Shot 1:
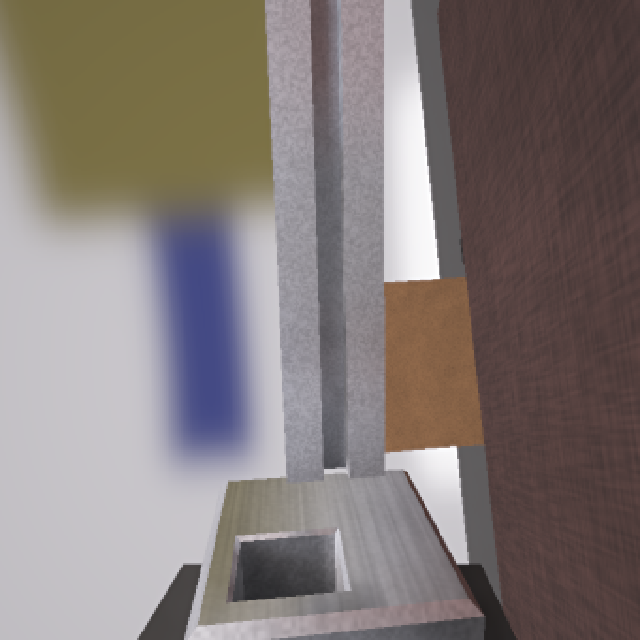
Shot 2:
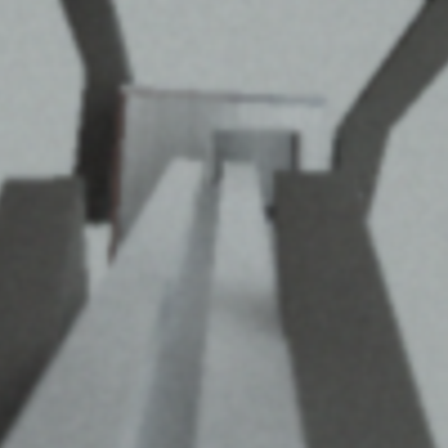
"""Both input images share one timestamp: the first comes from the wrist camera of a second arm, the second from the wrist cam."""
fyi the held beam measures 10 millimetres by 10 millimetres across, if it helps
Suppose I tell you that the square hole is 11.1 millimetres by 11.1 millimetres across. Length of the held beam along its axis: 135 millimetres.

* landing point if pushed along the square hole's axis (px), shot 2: [213, 196]
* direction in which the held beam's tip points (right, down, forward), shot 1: [0.01, 0.98, 0.22]
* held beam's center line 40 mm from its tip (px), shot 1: [322, 64]
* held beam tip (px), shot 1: [331, 460]
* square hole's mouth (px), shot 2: [254, 176]
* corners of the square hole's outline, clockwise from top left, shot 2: [214, 128], [298, 133], [295, 224], [209, 219]
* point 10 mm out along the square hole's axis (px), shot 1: [284, 475]
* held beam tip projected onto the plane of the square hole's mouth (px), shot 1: [334, 543]

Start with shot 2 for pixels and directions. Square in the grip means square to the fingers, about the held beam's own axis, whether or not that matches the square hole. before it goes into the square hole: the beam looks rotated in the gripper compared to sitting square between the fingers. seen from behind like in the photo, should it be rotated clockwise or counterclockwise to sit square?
counterclockwise
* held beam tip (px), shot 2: [211, 205]
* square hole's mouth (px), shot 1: [288, 560]
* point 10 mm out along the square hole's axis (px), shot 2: [255, 183]
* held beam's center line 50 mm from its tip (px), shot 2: [201, 271]

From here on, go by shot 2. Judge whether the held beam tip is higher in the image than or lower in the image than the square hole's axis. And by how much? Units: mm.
lower, 2 mm

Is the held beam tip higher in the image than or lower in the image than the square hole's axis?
lower
